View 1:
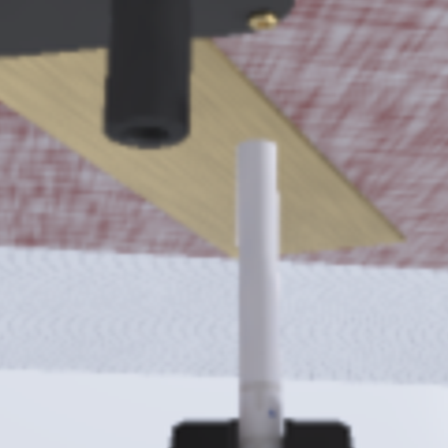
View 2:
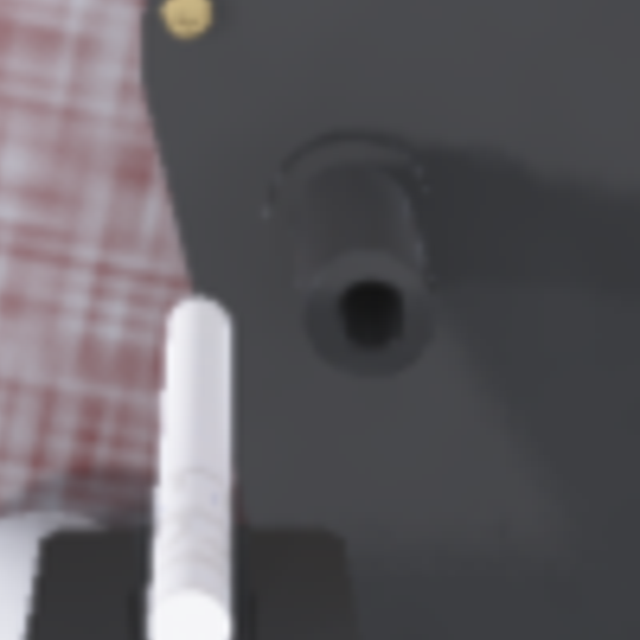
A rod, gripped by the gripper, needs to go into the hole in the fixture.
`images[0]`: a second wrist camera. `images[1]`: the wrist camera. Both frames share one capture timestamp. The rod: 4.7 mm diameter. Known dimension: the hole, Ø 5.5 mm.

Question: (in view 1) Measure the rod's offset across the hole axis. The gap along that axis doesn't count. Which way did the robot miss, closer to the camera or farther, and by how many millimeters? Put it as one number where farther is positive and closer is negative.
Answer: -1.0 mm
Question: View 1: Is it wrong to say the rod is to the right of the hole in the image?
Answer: No
